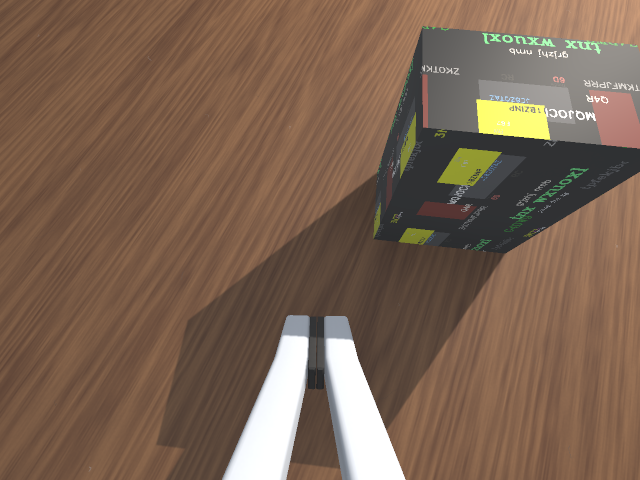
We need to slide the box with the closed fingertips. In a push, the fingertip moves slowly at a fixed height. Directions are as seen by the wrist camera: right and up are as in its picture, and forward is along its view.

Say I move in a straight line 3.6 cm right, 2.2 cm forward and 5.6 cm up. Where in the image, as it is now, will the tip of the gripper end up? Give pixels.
[403, 179]

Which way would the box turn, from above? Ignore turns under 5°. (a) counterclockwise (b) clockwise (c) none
b
